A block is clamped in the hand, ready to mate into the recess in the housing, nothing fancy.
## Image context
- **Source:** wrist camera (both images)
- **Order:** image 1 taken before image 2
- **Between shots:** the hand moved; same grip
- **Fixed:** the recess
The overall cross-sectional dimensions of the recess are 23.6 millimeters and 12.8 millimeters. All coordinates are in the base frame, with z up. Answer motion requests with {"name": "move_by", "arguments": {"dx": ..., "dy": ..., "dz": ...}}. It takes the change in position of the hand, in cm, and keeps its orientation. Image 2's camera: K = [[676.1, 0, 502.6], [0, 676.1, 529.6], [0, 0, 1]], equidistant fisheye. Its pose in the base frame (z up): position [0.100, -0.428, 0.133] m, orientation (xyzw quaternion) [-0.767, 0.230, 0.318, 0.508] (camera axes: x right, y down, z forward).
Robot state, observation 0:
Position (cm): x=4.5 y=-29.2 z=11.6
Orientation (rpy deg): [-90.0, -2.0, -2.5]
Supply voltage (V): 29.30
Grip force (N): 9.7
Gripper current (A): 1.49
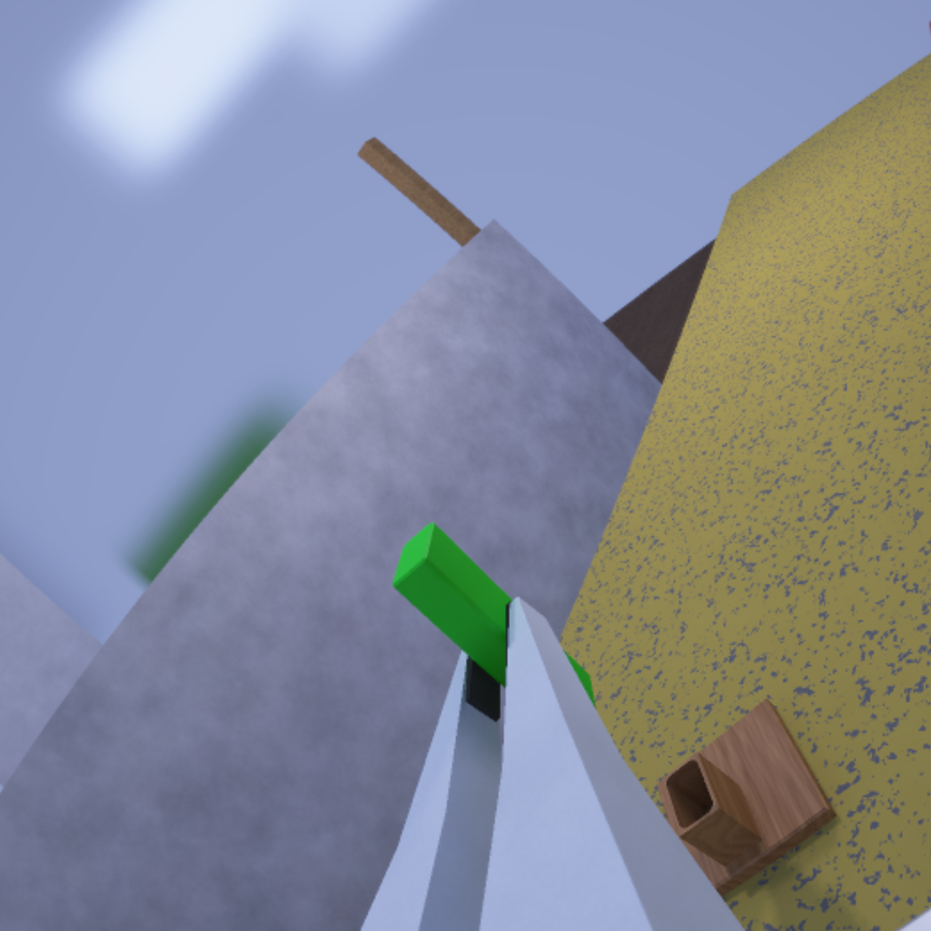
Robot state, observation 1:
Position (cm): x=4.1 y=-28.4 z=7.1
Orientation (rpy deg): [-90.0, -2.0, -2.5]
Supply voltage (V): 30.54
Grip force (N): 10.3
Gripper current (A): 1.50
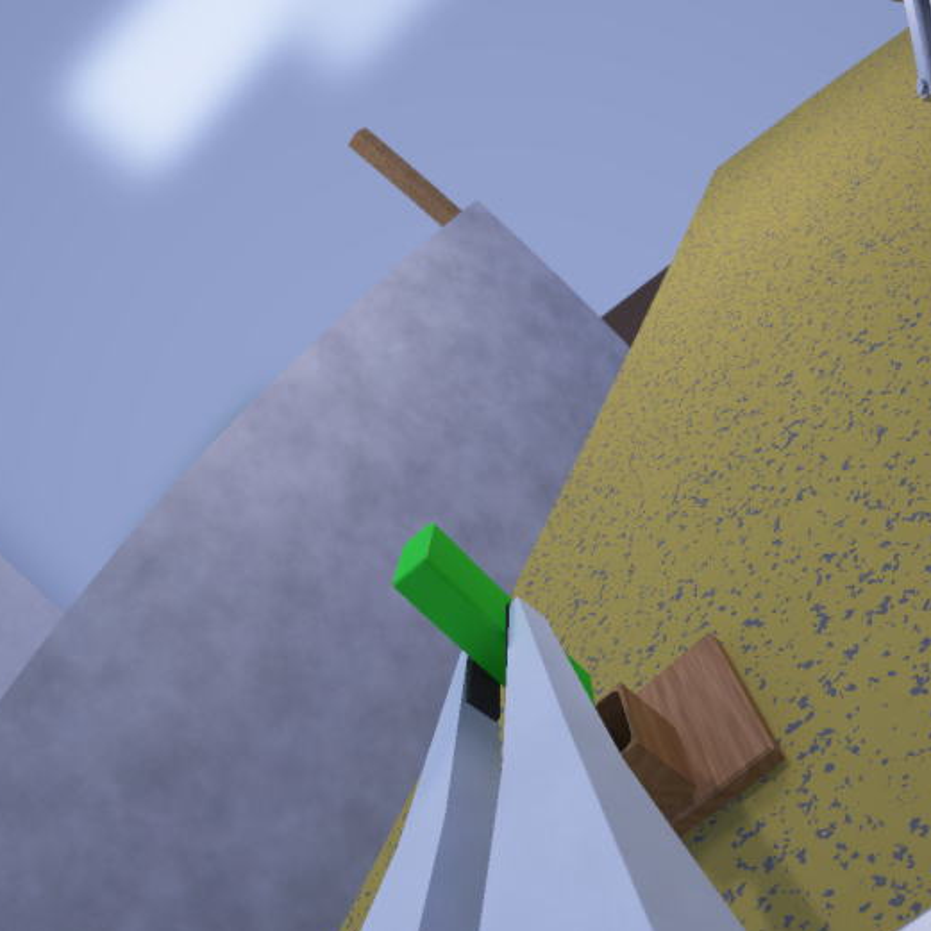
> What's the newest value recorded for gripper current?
1.50 A

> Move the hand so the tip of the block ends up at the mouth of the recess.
{"name": "move_by", "arguments": {"dx": 0.2, "dy": -0.4, "dz": -0.8}}
